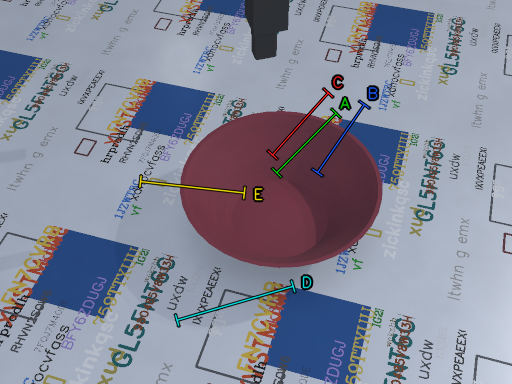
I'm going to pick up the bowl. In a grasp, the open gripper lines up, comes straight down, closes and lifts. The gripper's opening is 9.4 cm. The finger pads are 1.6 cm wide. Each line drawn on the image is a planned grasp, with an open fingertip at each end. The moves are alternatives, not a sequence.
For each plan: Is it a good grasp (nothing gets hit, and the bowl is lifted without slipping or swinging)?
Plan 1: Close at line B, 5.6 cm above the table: No
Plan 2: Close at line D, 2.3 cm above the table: No
